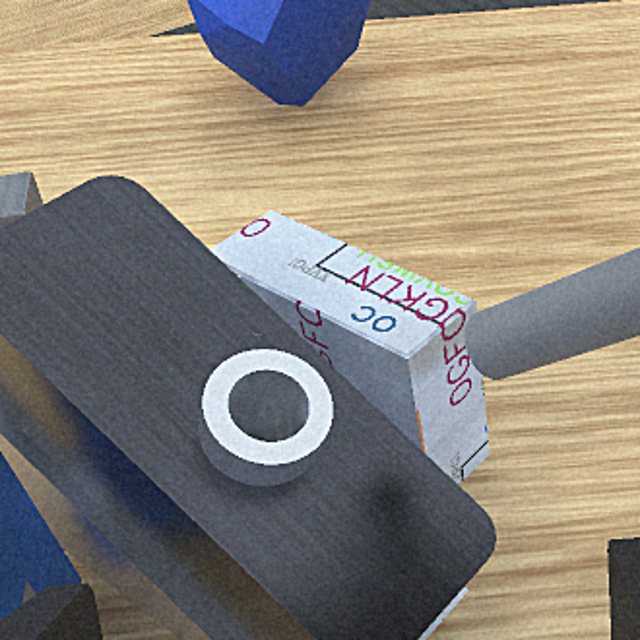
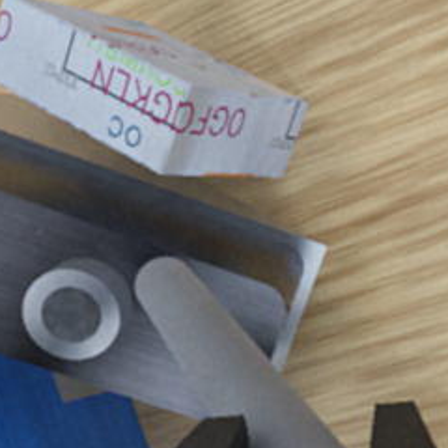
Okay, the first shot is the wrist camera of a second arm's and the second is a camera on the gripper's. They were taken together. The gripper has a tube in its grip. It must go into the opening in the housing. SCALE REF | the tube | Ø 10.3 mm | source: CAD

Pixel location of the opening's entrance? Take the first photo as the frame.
[269, 405]
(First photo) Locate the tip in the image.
[491, 345]
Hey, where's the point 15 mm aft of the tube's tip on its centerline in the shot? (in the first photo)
[569, 317]
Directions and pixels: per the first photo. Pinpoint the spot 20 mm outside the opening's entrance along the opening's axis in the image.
[290, 340]
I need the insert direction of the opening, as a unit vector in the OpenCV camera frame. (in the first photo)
[-0.35, 0.43, 0.83]
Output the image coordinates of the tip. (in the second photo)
[164, 284]
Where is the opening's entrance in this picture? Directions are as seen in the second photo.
[71, 315]
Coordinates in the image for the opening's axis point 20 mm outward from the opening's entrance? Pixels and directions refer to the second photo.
[32, 349]
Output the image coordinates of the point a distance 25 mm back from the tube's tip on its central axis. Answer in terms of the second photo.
[196, 327]
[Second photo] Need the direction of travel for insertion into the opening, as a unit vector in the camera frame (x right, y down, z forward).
[-0.05, -0.25, 0.97]
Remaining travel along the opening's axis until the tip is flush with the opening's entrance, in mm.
21.5 mm
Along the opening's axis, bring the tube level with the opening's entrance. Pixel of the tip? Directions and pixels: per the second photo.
[192, 254]
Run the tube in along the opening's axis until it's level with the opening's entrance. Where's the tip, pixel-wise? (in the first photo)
[447, 409]
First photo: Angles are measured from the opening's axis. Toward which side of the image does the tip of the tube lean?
Left
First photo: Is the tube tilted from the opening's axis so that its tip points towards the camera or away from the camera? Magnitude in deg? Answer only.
0 deg
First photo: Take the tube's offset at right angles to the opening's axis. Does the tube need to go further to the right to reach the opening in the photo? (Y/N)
N
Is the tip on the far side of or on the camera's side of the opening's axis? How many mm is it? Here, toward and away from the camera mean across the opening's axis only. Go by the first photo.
13.4 mm to the far side
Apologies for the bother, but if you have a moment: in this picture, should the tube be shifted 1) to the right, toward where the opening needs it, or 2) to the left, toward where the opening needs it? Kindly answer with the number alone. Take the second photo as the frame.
2
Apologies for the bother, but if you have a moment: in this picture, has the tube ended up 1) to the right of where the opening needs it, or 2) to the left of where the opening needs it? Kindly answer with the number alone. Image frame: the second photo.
1
